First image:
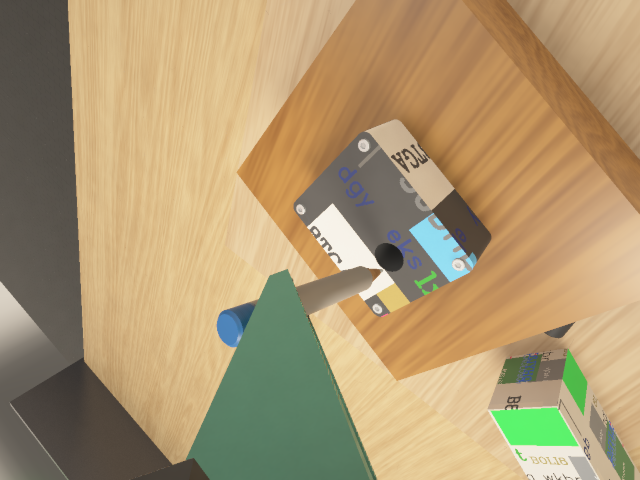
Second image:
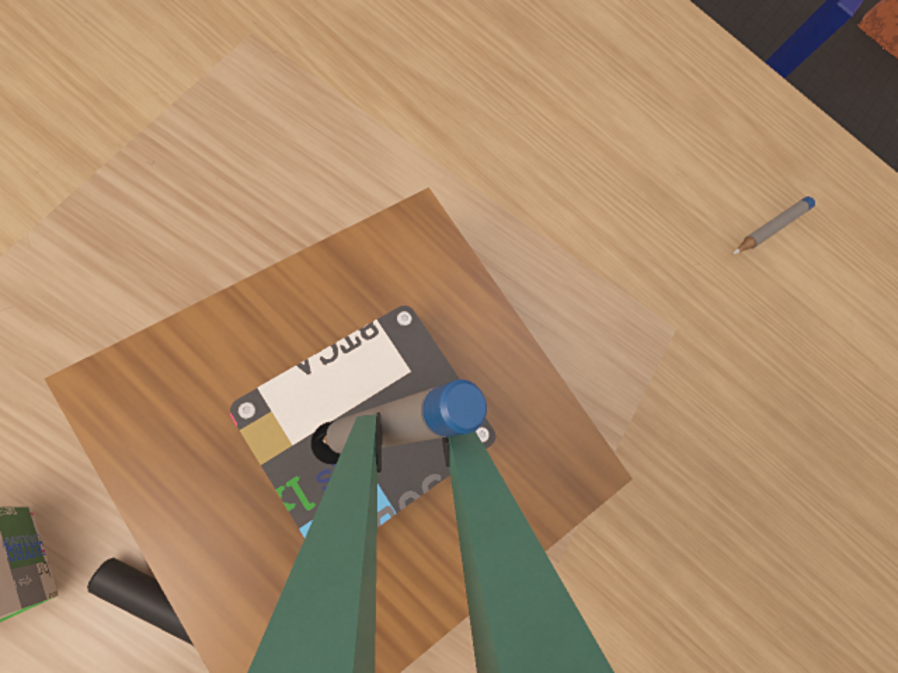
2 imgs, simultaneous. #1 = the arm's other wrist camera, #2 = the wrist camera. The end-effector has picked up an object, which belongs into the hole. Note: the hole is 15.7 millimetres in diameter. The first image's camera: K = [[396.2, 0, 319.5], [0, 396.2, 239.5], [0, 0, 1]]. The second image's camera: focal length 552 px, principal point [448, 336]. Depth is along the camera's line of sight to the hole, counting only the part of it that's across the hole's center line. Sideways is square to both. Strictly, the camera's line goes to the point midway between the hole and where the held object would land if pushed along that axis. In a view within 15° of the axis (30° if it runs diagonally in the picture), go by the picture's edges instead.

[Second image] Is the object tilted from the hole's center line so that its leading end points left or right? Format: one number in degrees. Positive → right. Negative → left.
-17
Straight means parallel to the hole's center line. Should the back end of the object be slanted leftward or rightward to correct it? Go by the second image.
It should be slanted leftward.
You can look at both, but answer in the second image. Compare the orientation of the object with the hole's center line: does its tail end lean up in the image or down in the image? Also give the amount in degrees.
1° down
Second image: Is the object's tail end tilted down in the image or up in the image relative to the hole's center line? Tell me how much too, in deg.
1° down
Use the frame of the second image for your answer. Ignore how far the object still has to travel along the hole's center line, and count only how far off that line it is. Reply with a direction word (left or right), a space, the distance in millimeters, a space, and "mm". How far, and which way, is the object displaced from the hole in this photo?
left 2.9 mm
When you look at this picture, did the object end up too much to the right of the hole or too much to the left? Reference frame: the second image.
left
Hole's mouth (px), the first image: [388, 257]
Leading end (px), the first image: [382, 270]
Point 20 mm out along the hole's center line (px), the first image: [369, 276]
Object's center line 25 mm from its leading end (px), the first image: [355, 280]
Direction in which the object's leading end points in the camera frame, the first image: [0.58, -0.11, 0.81]
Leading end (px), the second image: [324, 440]
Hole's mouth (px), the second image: [333, 442]
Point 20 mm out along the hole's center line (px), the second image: [333, 436]
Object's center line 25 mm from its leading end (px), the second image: [348, 434]
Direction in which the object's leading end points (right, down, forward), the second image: [-0.48, 0.23, 0.84]
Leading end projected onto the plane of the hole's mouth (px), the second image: [324, 442]
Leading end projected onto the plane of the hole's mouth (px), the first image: [390, 262]
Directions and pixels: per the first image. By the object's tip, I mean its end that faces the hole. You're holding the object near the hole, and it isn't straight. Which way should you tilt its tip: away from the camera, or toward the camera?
toward
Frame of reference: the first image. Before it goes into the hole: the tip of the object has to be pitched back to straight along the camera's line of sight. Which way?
Toward the lens
